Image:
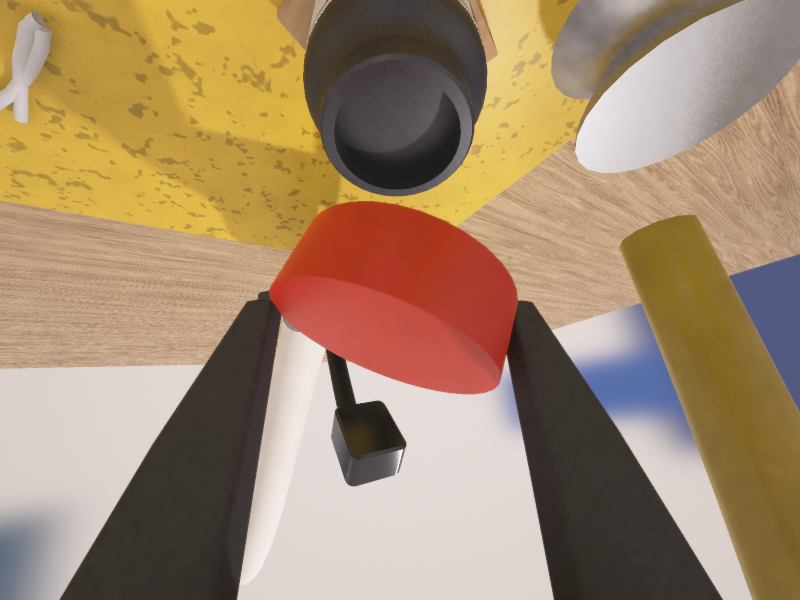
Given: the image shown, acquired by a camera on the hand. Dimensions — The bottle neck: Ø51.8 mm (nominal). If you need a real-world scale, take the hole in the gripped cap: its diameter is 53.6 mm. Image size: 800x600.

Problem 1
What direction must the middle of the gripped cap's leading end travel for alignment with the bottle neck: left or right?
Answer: Left
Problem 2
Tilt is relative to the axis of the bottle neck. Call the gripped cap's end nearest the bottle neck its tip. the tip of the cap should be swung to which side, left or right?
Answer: left
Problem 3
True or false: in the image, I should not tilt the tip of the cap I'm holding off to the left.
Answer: False
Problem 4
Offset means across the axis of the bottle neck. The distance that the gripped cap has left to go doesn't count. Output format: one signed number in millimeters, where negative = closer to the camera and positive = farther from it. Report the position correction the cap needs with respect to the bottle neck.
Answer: -2
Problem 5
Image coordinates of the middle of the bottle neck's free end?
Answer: (397, 141)
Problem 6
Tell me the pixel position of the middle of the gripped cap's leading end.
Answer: (406, 282)
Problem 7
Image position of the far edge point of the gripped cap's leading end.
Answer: (408, 325)
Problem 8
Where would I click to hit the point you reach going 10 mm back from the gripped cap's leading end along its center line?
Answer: (393, 314)
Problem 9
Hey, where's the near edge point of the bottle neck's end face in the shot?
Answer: (393, 59)
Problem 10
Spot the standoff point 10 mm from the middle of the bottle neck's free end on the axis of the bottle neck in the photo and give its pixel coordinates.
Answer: (398, 162)
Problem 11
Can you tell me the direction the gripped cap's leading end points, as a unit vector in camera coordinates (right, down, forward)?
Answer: [0.34, -0.83, 0.43]
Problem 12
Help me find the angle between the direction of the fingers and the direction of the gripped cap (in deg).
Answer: 22.1
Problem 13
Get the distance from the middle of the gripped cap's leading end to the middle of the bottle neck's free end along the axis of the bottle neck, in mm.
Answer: 55
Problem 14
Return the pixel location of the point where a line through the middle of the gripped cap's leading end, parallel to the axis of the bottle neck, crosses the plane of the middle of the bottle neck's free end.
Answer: (400, 146)
